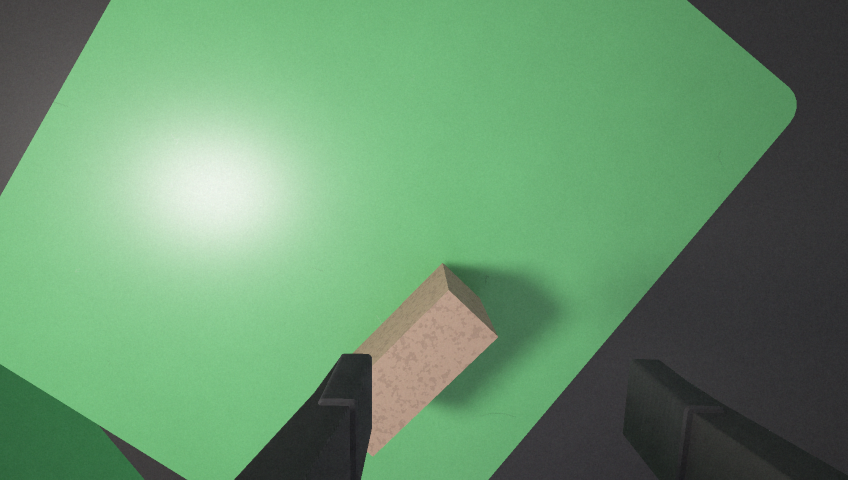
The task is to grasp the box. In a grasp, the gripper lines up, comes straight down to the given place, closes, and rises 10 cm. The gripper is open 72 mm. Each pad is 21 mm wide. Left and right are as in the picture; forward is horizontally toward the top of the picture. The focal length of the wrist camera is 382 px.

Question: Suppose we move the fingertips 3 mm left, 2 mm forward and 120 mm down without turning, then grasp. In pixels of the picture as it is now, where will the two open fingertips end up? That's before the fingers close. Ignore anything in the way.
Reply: [394, 280] and [515, 282]

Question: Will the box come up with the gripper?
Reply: No.

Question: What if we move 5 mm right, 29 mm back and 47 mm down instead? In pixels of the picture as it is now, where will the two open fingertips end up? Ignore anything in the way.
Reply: [399, 395] and [572, 399]

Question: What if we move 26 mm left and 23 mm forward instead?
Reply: [276, 314] and [537, 320]
